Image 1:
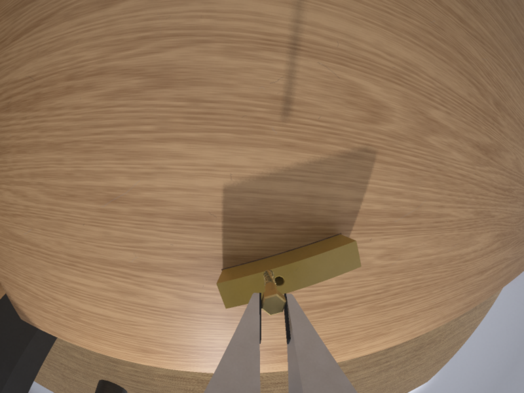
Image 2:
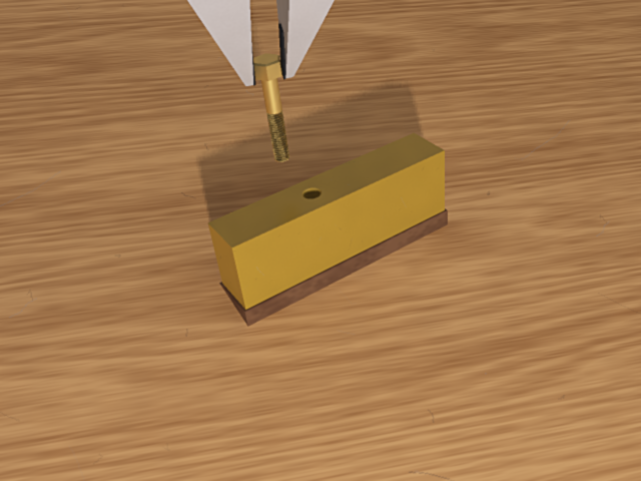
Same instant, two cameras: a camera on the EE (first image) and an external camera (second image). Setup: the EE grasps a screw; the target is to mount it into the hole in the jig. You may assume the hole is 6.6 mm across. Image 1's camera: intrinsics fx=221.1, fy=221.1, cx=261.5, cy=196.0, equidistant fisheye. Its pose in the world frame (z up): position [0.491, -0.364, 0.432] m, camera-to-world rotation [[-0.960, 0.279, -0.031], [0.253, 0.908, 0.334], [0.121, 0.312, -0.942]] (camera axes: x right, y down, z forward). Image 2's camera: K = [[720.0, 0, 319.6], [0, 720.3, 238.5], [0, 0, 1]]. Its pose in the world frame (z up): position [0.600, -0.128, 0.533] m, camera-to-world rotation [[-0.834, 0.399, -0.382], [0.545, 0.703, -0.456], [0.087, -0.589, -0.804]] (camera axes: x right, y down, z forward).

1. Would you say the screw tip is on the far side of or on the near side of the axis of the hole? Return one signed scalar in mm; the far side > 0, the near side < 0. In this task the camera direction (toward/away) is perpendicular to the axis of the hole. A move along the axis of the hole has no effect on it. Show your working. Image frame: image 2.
Image 2: tip at [282, 158], hole at [311, 193]
Image 1: tip at [268, 274], hole at [279, 281]
Let g be the gap along the axis, d the offset away from image 2's camera, and s the offset to the right in image 2
s ≈ -9.2 mm
In image 2 it looks 14.6 mm out along the axis: 0.83 g + 0.55 d + 0.01 s = 14.6
In image 1 it looks -5.7 mm out along the axis: 0.38 g - 0.83 d + 0.42 s = -5.7
Solving: g = 12.5 mm, d = 7.9 mm
So: 7.9

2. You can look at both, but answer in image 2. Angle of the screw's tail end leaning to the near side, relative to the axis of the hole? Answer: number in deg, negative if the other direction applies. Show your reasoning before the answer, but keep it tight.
If it were straight, the screw would be seen about 60° from end-on
It's seen about 60° from end-on
Its tail end leans 60 - 60 = 0°
So: 0
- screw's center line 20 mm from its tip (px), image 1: [270, 287]
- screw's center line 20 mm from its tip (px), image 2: [274, 110]
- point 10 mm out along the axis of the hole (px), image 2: [308, 171]
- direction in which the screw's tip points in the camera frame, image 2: [0.11, 0.79, 0.61]
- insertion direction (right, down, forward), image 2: [0.10, 0.79, 0.60]
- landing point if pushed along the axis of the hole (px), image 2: [286, 185]
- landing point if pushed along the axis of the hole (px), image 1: [267, 267]
